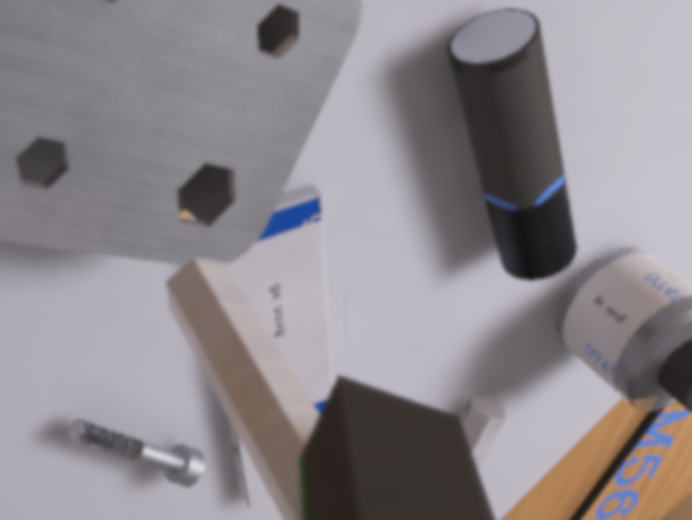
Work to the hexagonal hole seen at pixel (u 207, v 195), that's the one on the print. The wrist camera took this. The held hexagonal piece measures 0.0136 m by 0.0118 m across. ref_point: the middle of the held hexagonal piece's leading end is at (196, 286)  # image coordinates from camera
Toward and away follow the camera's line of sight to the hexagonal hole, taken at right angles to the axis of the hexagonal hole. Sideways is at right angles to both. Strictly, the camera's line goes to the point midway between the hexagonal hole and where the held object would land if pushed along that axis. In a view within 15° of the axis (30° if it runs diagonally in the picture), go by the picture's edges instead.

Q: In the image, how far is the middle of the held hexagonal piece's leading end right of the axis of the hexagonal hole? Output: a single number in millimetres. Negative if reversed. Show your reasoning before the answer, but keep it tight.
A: Leading end at (196, 286), hexagonal hole at (207, 195)
Gap along the axis ≈ 20.6 mm
Pushed straight in, it lands at (144, 230)
Its miss has a component of 68.6 px left
Scale that way ≈ 5.02 px/mm
Offset = 68.6 / 5.02 = 13.7 mm
=> -13.7

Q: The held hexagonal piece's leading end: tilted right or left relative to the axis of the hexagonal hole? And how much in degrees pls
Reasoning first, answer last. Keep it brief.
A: Leading end at (196, 286)
30 mm back along its center line: (259, 393)
If it were straight, that would be at (285, 380)
The difference has a component of 27.3 px left
At about 5.92 px/mm, that's 27.3 / 5.92 = 4.6 mm
Its back end leans asin(4.6 / 30) = 9° that way, so its leading end points right
=> 9° right

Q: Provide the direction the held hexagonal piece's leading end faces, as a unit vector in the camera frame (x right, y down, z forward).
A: [-0.39, -0.69, 0.61]
